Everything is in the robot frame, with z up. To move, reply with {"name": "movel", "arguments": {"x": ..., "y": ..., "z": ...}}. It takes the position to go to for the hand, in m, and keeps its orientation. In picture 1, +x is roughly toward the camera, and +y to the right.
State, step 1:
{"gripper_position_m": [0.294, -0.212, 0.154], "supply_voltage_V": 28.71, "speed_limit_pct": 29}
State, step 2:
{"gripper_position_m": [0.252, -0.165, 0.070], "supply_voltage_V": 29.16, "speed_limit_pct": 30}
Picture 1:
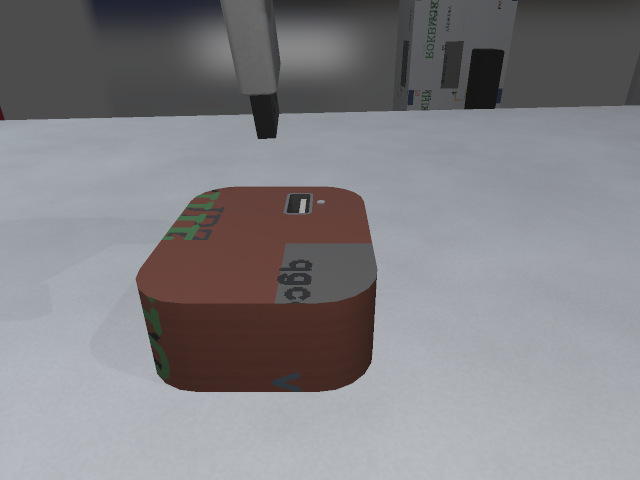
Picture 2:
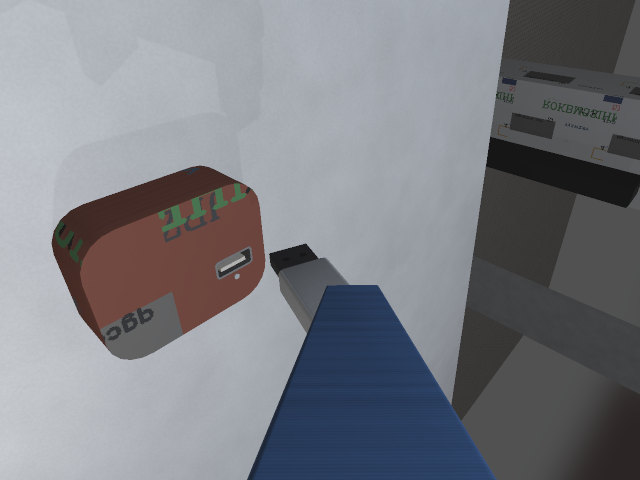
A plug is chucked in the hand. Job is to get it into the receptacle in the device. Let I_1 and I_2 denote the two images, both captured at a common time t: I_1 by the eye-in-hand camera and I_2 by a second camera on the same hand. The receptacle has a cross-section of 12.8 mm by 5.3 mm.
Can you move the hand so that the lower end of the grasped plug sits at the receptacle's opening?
{"name": "movel", "arguments": {"x": 0.260, "y": -0.157, "z": 0.053}}
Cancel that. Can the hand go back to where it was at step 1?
{"name": "movel", "arguments": {"x": 0.294, "y": -0.212, "z": 0.154}}
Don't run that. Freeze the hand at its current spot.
{"name": "movel", "arguments": {"x": 0.252, "y": -0.165, "z": 0.070}}
